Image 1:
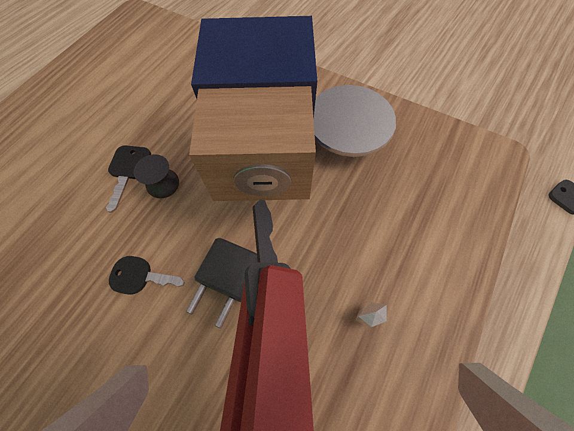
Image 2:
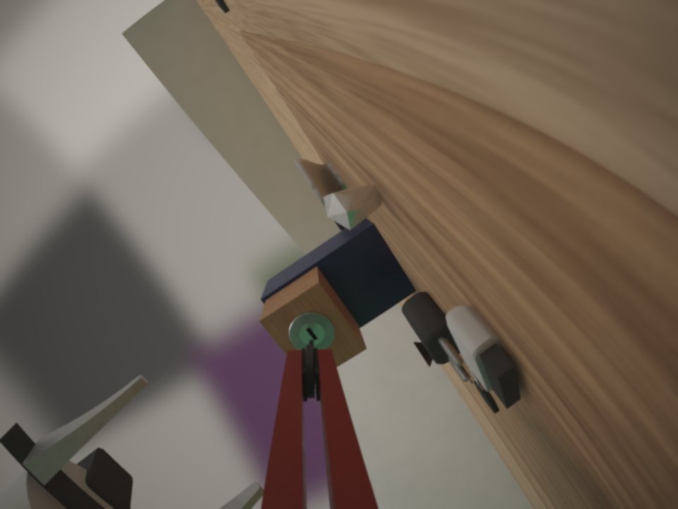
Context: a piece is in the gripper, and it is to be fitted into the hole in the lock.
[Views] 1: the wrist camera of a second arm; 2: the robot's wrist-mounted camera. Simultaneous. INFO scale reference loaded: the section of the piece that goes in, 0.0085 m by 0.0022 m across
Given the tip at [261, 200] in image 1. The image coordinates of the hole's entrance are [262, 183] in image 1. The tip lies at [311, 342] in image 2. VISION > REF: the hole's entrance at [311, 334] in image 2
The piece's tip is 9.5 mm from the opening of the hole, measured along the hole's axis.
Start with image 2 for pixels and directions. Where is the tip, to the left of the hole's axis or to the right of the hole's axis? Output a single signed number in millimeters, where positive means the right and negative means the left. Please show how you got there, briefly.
Tip at [311, 342], hole at [311, 334]
Gap along the axis ≈ 9.5 mm
Pushed straight in, it lands at [311, 334]
Its miss has a component of 0.5 px to the left
Scale that way ≈ 1.73 px/mm
Offset = 0.5 / 1.73 = 0.3 mm
So: -0.3

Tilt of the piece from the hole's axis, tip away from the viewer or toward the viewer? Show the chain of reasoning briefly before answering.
Tip at [311, 342]
30 mm back along its center line: [310, 363]
If it were straight, that would be at [312, 369]
The difference has a component of 6.2 px toward the viewer
At about 1.79 px/mm, that's 6.2 / 1.79 = 3.5 mm
Its rear end leans asin(3.5 / 30) = 7° that way, so its tip points away from the viewer
So: away

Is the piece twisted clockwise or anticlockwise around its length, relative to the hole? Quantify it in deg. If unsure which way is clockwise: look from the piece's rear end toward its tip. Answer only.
33° clockwise

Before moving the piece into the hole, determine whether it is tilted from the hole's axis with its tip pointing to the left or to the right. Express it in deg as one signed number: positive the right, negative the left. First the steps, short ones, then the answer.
Tip at [311, 342]
30 mm back along its center line: [310, 363]
If it were straight, that would be at [312, 369]
The difference has a component of 1.6 px to the left
At about 2.1 px/mm, that's 1.6 / 2.1 = 0.8 mm
Its rear end leans asin(0.8 / 30) = 2° that way, so its tip points to the right
So: 2
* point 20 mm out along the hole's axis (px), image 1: [261, 222]
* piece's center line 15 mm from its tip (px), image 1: [264, 232]
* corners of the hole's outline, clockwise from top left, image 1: [252, 182], [271, 181], [272, 184], [253, 184]
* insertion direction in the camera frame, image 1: [-0.01, -0.91, 0.41]
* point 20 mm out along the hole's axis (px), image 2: [312, 349]
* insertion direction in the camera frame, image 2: [-0.07, -0.18, 0.98]
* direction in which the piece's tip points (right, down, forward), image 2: [-0.05, -0.07, 1.00]
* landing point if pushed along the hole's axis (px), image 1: [261, 182]

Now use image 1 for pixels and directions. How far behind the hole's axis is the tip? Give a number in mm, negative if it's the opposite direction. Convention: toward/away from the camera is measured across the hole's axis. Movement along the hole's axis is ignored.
-0.6

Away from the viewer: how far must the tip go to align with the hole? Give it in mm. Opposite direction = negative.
0.6
